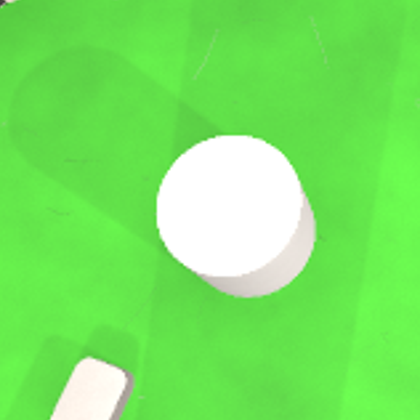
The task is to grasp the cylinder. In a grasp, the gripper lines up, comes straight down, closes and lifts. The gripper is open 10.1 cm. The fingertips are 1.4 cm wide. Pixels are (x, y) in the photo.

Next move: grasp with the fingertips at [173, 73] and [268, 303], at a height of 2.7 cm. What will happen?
It's held firmly, and lifts cleanly.
